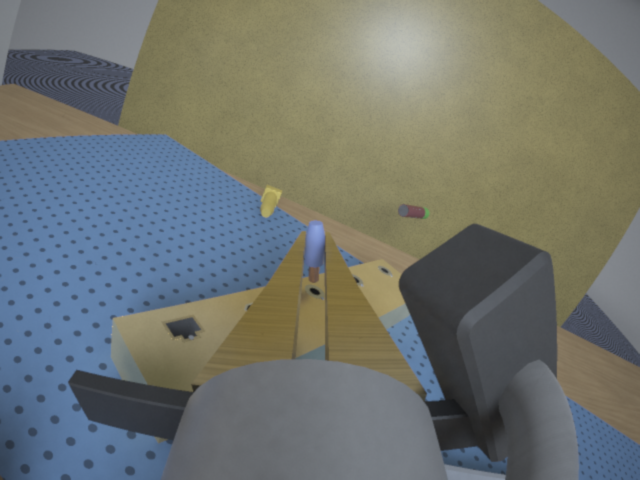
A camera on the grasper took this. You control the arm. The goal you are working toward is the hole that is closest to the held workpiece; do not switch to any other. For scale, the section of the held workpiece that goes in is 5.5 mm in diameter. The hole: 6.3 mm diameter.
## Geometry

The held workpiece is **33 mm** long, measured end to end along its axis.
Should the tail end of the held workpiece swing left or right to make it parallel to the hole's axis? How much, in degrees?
Right, 21 degrees
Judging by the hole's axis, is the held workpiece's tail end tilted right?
No
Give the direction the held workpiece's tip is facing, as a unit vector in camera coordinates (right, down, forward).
[-0.04, 0.91, 0.41]
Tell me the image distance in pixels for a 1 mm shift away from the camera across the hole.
1.0
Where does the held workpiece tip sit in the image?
(313, 281)
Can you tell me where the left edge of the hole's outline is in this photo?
(309, 288)
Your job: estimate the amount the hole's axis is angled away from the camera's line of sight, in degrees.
59 degrees
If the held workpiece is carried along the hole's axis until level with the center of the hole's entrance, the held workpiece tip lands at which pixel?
(310, 287)
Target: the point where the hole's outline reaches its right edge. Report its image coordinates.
(320, 294)
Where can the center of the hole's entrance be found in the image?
(314, 291)
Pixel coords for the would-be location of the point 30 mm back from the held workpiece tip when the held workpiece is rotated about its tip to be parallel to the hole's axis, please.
(337, 233)
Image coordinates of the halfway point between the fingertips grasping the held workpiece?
(315, 236)
